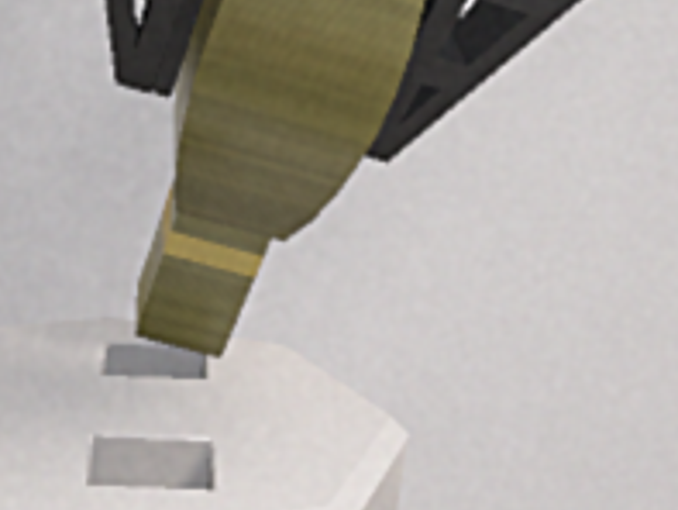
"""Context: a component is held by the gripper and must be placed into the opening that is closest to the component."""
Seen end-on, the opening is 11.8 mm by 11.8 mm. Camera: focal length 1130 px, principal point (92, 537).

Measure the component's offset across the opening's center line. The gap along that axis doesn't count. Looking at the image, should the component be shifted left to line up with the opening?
Yes

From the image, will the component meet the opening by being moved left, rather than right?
Yes

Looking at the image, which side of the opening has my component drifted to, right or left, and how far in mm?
Right, 2.5 mm

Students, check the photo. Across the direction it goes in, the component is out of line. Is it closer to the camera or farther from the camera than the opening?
Farther

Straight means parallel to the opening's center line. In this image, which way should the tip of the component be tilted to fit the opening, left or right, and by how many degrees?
Right, 15 degrees

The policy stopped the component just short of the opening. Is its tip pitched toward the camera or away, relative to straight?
Its tip is pitched away from the camera.
